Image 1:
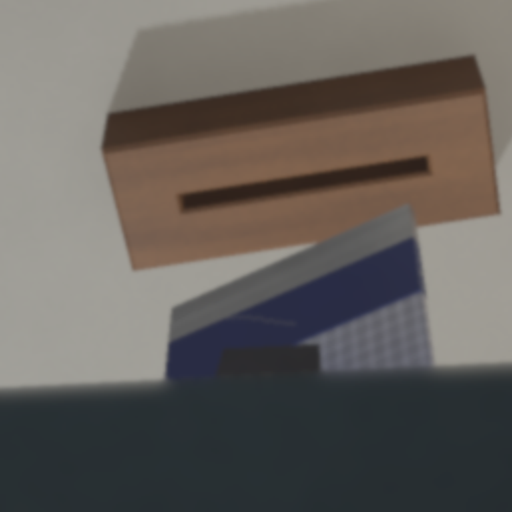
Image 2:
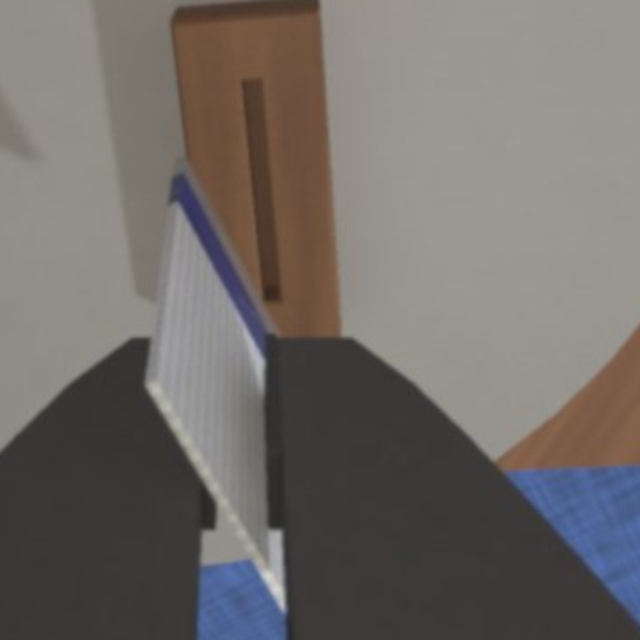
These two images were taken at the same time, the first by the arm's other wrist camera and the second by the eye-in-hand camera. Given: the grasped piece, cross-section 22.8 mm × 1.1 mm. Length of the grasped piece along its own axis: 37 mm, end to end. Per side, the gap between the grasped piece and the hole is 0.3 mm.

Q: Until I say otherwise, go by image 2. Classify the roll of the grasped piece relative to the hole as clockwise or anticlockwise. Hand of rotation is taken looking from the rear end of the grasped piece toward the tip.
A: anticlockwise
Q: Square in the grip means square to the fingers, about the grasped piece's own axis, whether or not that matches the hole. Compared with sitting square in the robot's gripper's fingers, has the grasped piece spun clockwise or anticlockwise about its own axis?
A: anticlockwise
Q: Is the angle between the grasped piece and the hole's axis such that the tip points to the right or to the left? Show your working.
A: Tip at (236, 264)
30 mm back along its center line: (235, 458)
If it were straight, that would be at (208, 447)
The difference has a component of 28.2 px to the right
At about 14.75 px/mm, that's 28.2 / 14.75 = 1.9 mm
Its rear end leans asin(1.9 / 30) = 4° that way, so its tip points to the left
Final answer: left
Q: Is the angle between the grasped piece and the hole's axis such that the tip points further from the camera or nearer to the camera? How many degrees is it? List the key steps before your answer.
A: If it were straight, the grasped piece would be seen about 25° from end-on
It's seen about 26° from end-on
Its rear end leans 26 - 25 = 1° further from the camera, so its tip points nearer to the camera
Final answer: 1° nearer
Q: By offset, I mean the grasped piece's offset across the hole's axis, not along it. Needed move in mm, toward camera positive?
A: 1.8 mm
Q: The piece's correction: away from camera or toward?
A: Toward the camera.
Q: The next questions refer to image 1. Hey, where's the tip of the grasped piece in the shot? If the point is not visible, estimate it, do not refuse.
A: (290, 260)
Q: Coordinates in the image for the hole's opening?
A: (304, 184)
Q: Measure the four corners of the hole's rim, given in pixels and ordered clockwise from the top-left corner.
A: (179, 196), (427, 157), (429, 173), (182, 211)
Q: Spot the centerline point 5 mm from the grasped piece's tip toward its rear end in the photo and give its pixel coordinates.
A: (291, 303)
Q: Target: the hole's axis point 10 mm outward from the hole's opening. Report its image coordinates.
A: (309, 252)
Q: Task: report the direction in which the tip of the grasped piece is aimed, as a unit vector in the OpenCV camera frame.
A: [0.00, -0.45, 0.90]
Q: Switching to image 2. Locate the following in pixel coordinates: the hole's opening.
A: (261, 196)
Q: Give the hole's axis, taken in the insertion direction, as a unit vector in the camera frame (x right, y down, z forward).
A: [0.06, -0.45, 0.89]
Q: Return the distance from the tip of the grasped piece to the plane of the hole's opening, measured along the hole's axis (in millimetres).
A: 13.0
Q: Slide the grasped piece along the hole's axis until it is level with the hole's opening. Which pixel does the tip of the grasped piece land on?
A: (245, 211)
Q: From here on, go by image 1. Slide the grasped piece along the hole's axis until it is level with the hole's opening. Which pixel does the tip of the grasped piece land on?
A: (285, 171)
